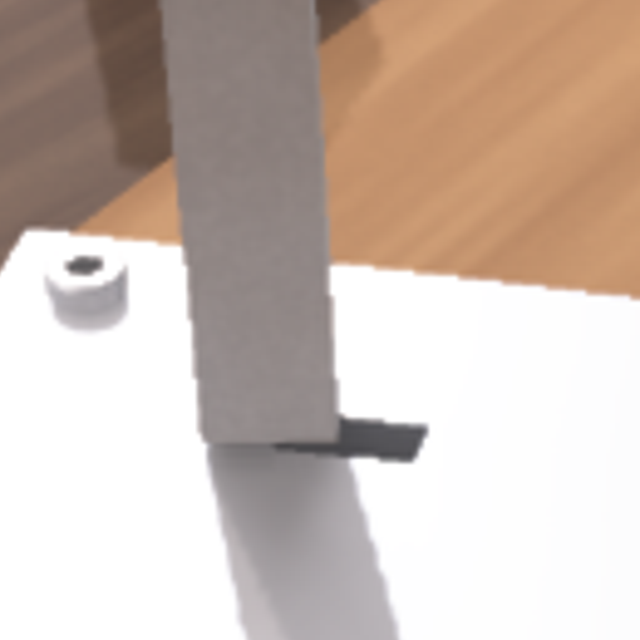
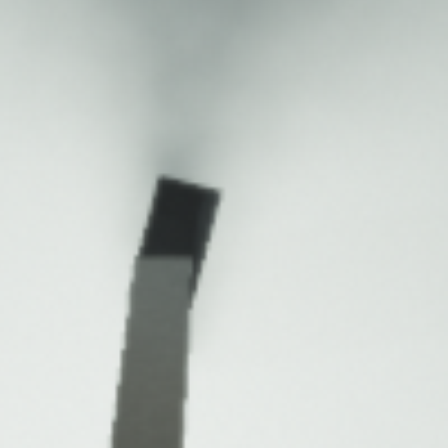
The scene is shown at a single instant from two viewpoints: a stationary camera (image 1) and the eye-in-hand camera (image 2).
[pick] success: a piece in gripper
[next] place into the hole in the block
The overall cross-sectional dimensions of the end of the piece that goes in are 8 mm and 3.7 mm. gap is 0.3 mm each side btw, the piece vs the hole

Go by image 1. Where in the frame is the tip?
[270, 428]

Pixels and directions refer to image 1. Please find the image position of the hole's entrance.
[352, 436]

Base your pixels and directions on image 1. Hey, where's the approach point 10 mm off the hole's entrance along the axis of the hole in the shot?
[343, 288]

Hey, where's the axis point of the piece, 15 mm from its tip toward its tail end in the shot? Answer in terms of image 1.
[253, 202]

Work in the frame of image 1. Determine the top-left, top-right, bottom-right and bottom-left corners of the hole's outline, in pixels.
[290, 408], [432, 425], [414, 466], [271, 448]

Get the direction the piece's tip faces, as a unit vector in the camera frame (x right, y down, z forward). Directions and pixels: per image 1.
[-0.01, 0.74, 0.67]

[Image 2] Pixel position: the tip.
[161, 314]

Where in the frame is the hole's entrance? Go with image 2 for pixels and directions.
[174, 243]

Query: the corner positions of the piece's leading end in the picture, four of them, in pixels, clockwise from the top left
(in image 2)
[134, 254], [192, 256], [188, 373], [131, 371]

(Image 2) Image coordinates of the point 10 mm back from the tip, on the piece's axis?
[156, 371]

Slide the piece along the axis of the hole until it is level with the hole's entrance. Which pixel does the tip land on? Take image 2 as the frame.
[161, 313]

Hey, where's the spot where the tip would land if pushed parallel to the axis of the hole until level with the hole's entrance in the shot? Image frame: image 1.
[270, 430]

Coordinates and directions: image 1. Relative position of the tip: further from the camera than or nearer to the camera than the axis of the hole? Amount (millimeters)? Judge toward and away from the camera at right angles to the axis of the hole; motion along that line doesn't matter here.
1.1 mm further

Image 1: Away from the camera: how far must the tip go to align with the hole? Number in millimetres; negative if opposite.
-1.1

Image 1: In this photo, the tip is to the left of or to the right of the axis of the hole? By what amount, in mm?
4.7 mm left

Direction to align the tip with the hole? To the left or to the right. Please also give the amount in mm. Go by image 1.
4.7 mm right

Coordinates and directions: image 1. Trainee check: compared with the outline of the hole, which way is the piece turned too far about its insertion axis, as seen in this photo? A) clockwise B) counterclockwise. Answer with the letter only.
B

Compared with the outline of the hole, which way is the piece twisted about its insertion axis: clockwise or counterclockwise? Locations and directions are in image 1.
It's twisted counterclockwise.

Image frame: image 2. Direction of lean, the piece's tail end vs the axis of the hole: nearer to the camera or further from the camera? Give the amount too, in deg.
0°
